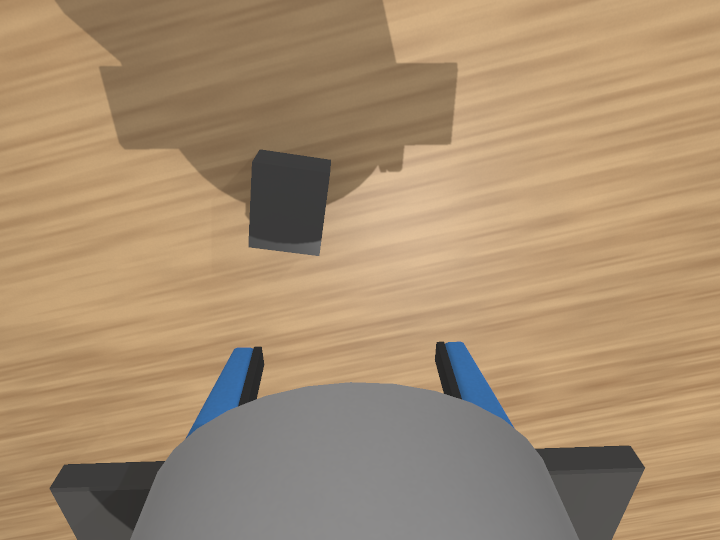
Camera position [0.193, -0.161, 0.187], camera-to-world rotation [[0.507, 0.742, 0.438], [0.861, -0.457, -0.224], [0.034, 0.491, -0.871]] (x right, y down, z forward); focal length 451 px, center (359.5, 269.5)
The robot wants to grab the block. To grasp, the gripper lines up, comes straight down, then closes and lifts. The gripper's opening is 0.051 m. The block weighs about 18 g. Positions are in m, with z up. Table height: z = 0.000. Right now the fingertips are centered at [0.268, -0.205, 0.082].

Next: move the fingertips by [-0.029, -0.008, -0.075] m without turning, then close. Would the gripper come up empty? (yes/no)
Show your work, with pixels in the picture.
Open fingertips: [232, 199] and [355, 197]
Their height above the table: 0.007 m
Way in: clear.
The fingers overlap it by 0.011 m from their tips.
Width at the pads: 0.030 m
Once gripped, the pads press on it about 10° from head-on.
Weight: about 18 g
Center of mass: [289, 203], 0.002 m horizontally from the middle of where it's gripped
The pads can hold that.
Answer: no

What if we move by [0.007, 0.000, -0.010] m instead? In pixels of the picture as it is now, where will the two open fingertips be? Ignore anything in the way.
[280, 349] and [439, 345]

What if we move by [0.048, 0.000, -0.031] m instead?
[346, 382] and [472, 379]
